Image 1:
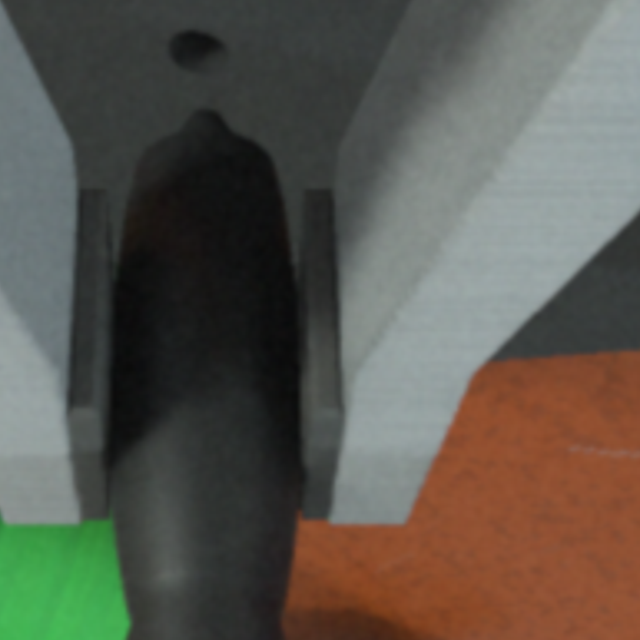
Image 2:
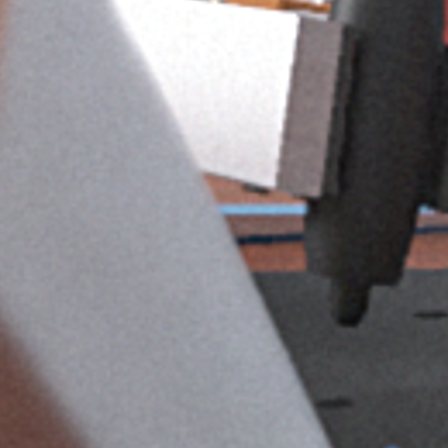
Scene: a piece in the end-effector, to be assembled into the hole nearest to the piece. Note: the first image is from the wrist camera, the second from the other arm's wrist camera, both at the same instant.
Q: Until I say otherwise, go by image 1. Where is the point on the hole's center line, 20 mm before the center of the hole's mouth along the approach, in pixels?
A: [147, 235]

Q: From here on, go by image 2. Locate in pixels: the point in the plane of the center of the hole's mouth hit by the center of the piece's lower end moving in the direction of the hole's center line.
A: [349, 397]

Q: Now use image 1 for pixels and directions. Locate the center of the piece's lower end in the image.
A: [205, 119]

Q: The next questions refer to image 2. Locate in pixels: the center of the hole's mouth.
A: [339, 403]

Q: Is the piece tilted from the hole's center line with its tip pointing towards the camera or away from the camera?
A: Towards

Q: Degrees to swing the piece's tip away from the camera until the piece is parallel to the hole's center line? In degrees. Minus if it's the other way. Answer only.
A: 5

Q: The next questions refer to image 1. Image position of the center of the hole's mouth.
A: [198, 52]

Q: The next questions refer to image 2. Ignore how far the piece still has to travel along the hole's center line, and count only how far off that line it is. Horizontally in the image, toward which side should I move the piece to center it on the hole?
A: The left.

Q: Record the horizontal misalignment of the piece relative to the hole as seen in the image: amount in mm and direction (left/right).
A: 1 mm right

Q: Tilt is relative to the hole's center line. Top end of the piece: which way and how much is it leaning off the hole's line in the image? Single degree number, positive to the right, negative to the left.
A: 11°

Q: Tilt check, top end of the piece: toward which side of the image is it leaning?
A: Right

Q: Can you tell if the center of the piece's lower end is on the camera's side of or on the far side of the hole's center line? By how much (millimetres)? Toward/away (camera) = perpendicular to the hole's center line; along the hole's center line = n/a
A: Far side, 3 mm

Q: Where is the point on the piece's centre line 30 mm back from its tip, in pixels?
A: [381, 68]

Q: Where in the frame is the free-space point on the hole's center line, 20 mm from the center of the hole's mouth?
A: [331, 234]

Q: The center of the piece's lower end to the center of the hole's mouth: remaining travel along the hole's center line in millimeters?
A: 9 mm

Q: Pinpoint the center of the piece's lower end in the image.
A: [345, 326]

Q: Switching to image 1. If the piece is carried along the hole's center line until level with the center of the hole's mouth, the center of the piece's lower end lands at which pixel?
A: [226, 41]

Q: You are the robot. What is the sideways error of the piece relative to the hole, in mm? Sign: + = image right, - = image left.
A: +2 mm

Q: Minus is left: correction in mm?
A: -2 mm
